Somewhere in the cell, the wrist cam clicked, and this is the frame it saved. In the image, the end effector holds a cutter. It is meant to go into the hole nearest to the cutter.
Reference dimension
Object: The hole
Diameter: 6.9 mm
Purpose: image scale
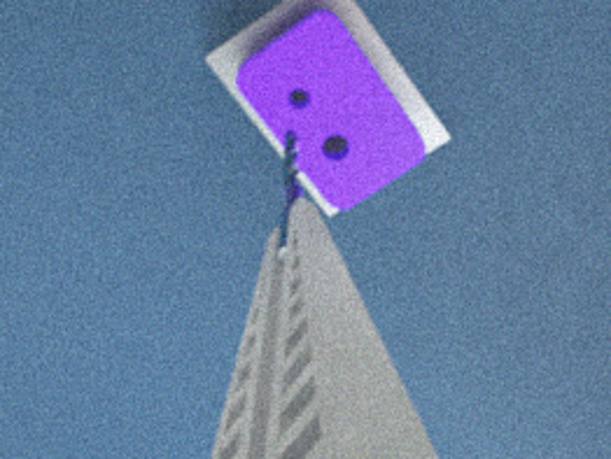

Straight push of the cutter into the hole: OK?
Not yet. Move the cutter 2.3 mm to the right and 1.6 mm nearer to the camera. Then push it straight in.
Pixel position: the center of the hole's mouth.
(298, 99)
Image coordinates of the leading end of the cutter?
(292, 134)
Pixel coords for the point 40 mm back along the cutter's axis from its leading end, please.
(291, 189)
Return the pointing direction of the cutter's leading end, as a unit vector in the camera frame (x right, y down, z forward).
[0.01, -0.33, 0.94]
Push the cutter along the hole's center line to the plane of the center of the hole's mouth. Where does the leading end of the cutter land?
(292, 104)
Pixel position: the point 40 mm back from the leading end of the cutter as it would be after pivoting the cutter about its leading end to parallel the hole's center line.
(294, 191)
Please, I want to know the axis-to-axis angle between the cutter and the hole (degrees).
1°
